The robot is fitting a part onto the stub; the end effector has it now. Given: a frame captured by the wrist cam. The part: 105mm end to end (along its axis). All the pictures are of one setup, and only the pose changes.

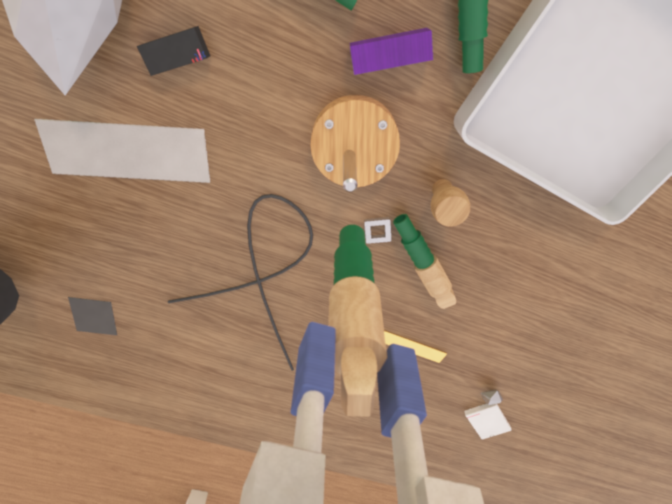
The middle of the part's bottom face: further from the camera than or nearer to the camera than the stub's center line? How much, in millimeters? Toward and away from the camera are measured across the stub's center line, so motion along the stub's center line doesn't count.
further, 2.7 mm

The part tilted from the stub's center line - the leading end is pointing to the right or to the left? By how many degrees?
0 degrees
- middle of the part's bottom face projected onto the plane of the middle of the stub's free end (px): (350, 190)

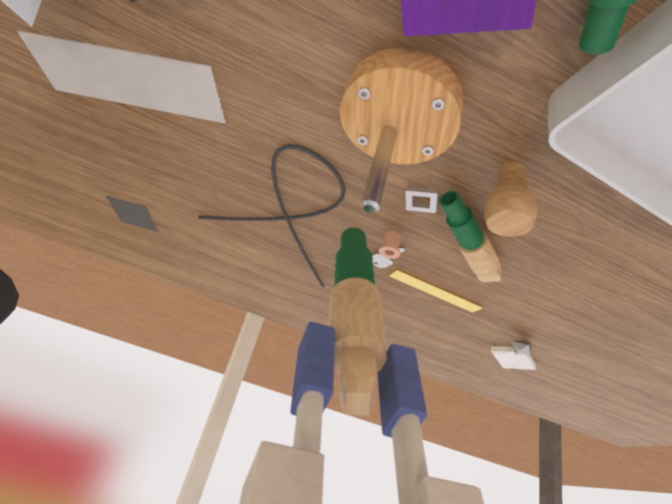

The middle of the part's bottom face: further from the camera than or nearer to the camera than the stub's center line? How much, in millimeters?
further, 20.7 mm

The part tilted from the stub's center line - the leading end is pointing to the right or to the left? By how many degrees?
left, 9 degrees
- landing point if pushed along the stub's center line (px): (355, 229)

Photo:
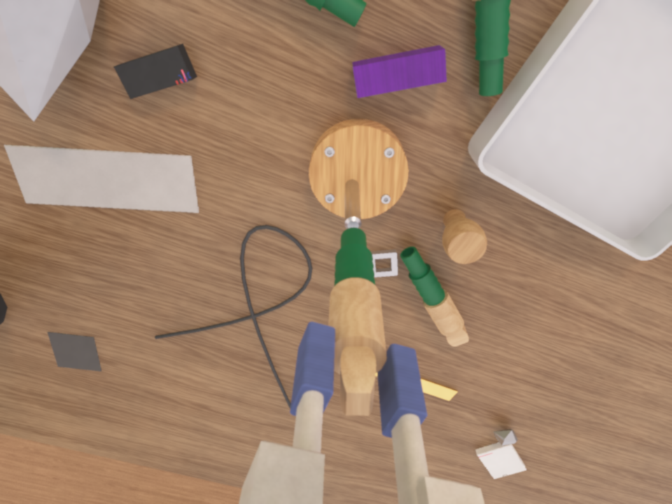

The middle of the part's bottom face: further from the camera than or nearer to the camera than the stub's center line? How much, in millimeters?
0.0 mm

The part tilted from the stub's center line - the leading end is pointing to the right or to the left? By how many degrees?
0 degrees
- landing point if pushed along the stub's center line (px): (353, 225)

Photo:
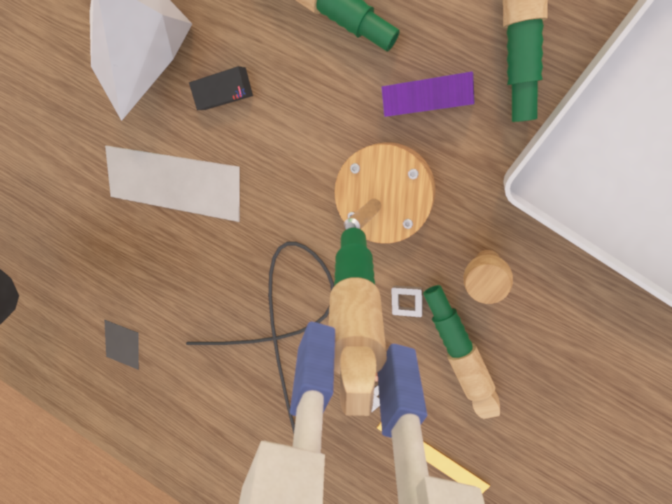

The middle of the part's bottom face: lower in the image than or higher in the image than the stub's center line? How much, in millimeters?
lower, 3.6 mm

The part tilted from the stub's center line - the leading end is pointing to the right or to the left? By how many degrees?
left, 17 degrees
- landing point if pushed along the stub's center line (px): (357, 234)

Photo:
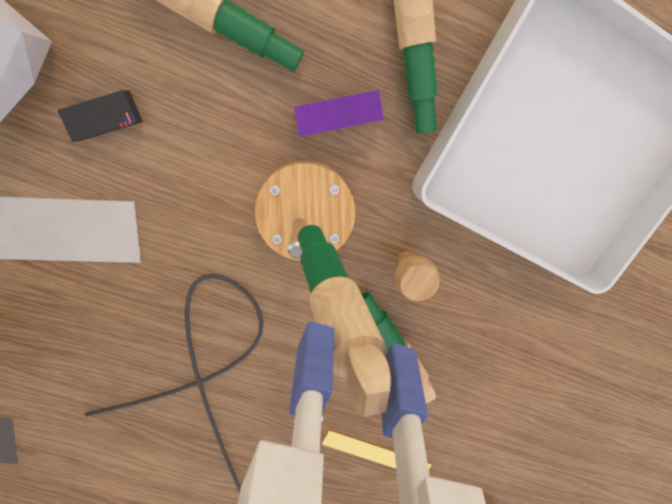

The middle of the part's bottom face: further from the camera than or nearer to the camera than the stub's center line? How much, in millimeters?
nearer, 10.4 mm

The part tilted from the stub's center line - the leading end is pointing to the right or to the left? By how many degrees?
left, 13 degrees
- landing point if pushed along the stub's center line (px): (310, 233)

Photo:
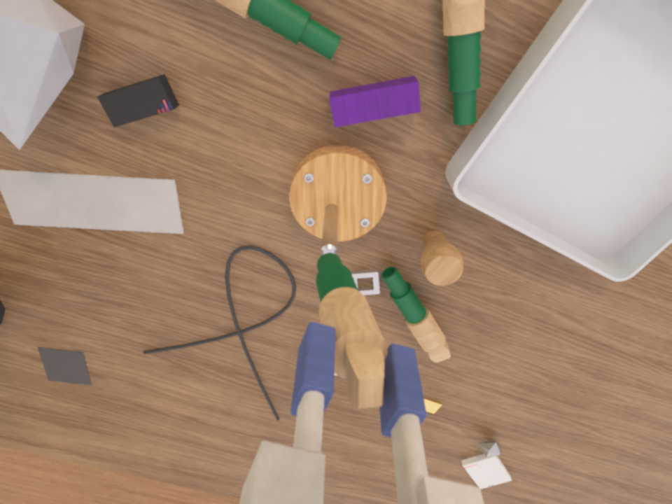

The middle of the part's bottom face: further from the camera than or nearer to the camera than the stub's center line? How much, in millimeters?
nearer, 1.5 mm

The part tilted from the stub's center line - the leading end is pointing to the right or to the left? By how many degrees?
left, 9 degrees
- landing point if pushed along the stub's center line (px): (329, 250)

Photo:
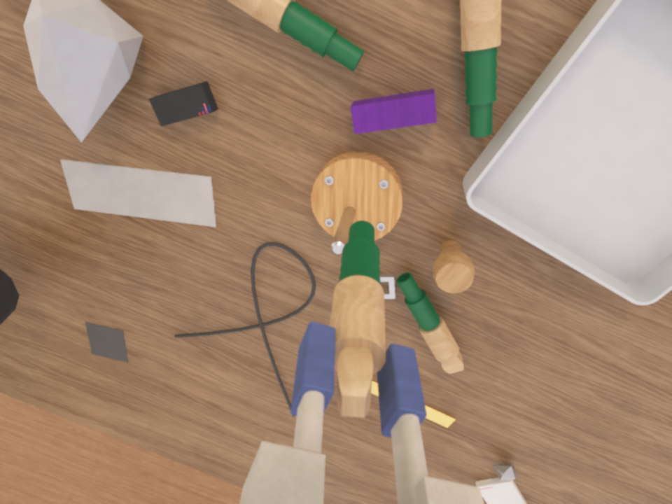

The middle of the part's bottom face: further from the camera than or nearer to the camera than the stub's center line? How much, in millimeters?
nearer, 29.7 mm

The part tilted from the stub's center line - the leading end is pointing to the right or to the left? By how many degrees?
left, 6 degrees
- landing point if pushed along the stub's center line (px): (366, 211)

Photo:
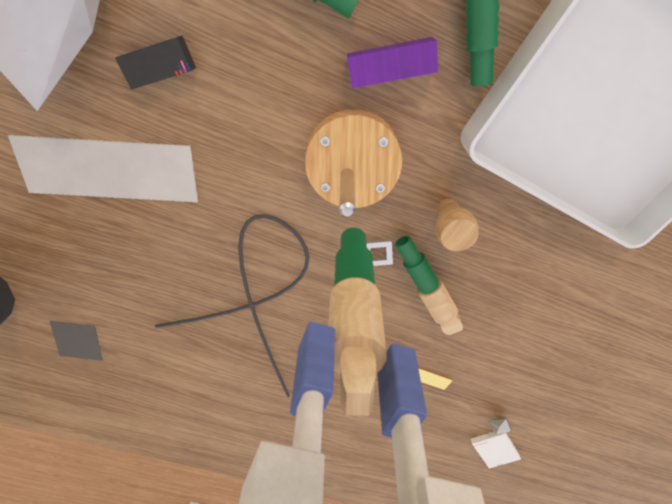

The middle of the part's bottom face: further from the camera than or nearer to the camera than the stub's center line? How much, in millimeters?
further, 3.4 mm

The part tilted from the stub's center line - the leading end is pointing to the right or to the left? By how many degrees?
0 degrees
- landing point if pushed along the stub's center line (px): (352, 216)
